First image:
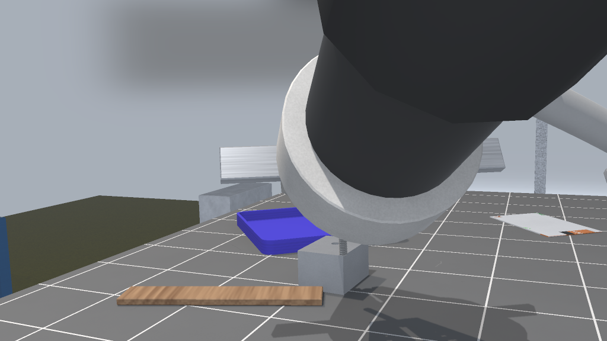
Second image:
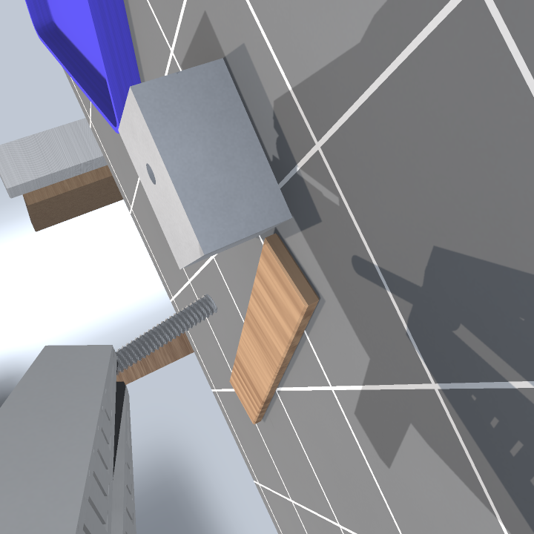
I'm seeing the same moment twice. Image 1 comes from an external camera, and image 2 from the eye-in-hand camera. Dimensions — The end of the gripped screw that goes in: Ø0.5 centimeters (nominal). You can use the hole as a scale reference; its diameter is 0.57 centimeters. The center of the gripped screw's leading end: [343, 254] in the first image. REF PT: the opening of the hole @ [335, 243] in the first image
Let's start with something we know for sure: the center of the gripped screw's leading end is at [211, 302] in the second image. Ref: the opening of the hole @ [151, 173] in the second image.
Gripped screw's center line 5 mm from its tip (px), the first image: [342, 246]
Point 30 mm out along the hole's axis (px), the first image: [334, 198]
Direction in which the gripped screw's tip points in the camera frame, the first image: [0.06, 0.97, 0.25]
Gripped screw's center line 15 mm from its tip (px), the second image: [154, 338]
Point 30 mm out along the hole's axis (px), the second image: [36, 215]
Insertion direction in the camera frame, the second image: [0.86, -0.39, 0.34]
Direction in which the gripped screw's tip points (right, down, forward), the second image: [0.79, -0.50, 0.36]
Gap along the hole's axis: 4.1 mm
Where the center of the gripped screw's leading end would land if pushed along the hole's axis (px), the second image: [228, 295]
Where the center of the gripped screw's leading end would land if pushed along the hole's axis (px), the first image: [343, 261]
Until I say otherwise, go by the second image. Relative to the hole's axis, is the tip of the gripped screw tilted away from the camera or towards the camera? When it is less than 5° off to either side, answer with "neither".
neither
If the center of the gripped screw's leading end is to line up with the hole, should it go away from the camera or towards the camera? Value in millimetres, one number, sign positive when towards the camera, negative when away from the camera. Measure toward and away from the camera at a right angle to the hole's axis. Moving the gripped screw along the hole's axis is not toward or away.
-23.8
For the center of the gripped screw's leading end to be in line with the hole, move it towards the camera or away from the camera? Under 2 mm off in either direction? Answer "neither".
Away
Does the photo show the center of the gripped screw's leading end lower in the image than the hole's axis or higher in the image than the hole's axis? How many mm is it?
33.9 mm lower
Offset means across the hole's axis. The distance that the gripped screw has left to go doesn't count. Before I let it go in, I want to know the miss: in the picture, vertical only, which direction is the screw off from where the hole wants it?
Down
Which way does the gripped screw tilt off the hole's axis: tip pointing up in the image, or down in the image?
Up
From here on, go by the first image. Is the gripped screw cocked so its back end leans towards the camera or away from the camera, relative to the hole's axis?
Towards
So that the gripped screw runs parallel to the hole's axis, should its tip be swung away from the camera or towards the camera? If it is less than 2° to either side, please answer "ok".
Towards
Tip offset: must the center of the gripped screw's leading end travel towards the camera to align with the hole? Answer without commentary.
No
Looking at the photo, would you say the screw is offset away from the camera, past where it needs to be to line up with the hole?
No
